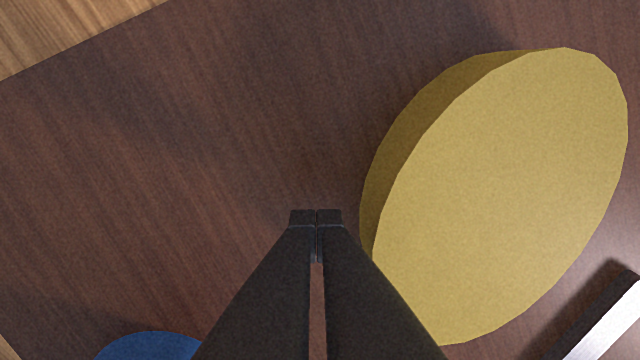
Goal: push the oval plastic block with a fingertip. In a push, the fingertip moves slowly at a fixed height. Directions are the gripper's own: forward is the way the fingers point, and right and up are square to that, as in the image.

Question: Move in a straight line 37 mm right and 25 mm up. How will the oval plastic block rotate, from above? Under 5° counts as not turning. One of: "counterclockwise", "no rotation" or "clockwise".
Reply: clockwise

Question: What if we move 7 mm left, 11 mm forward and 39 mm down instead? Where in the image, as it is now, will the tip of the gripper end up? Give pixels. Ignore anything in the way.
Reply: [302, 294]

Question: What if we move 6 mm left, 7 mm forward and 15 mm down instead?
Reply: [301, 251]
